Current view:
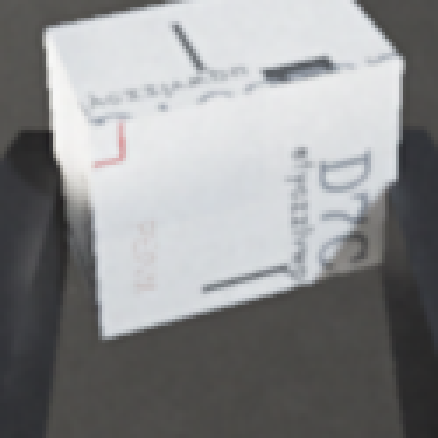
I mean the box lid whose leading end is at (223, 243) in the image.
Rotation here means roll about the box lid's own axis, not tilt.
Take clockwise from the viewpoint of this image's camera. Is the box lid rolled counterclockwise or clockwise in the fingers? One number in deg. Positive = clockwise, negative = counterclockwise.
-19.3
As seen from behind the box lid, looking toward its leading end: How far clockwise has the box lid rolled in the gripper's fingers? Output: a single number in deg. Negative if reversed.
-19.3
